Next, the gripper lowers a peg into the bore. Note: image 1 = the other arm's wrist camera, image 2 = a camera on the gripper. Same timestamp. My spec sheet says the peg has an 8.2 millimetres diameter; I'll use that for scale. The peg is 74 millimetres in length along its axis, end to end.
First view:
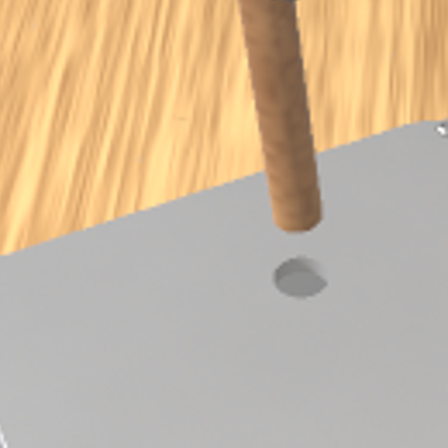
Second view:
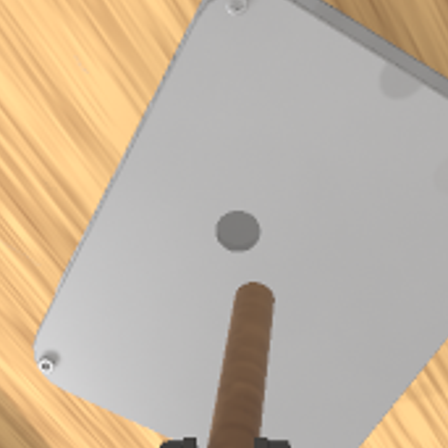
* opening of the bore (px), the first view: (301, 277)
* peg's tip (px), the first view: (298, 215)
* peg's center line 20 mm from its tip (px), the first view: (284, 122)
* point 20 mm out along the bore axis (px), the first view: (298, 194)
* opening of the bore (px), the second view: (238, 231)
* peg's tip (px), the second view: (254, 299)
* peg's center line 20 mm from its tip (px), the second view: (246, 356)
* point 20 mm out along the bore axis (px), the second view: (235, 272)
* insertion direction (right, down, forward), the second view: [0.02, -0.52, 0.85]
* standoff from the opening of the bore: 21.4 mm
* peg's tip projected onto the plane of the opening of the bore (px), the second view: (255, 254)
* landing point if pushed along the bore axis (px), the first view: (301, 304)
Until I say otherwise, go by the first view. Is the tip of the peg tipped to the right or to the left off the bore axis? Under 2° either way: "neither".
right
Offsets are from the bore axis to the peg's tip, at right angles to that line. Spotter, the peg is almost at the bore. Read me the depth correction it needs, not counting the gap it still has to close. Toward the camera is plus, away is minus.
-6.6 mm
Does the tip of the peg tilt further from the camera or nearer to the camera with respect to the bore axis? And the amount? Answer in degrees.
0°
